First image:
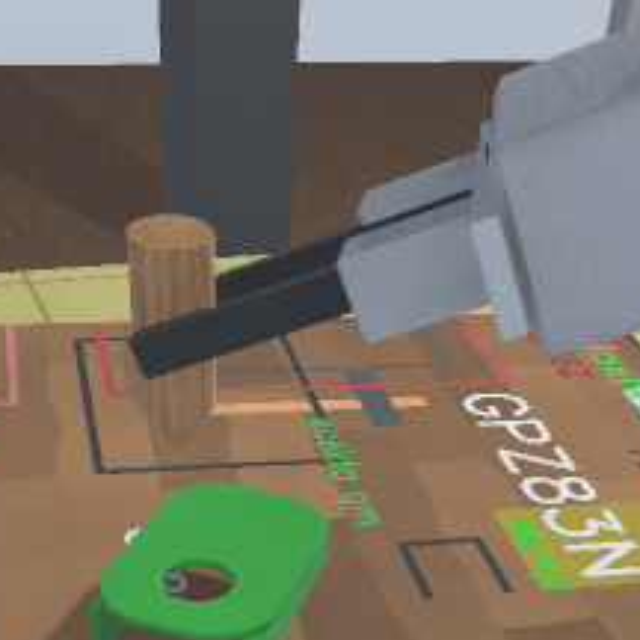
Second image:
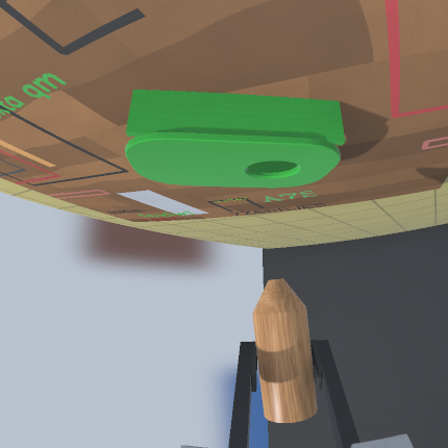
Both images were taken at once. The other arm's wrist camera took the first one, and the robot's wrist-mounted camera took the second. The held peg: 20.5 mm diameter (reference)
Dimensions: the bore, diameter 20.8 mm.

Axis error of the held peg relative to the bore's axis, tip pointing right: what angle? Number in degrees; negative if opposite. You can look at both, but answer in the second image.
-4.2

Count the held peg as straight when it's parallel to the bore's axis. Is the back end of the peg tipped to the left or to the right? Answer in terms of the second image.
right
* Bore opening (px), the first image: (196, 579)
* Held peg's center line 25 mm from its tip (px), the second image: (282, 341)
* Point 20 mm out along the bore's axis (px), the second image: (274, 219)
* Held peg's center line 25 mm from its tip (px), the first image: (174, 356)

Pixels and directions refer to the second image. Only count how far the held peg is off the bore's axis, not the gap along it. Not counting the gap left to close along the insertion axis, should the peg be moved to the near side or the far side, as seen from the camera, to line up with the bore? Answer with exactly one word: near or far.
near
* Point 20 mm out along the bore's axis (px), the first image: (196, 519)
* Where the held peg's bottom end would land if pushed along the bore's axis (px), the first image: (180, 577)
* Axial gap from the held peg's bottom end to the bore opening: 42.9 mm
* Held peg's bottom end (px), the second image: (275, 279)
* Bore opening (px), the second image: (272, 170)
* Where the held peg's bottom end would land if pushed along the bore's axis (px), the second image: (272, 174)
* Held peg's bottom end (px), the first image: (178, 443)
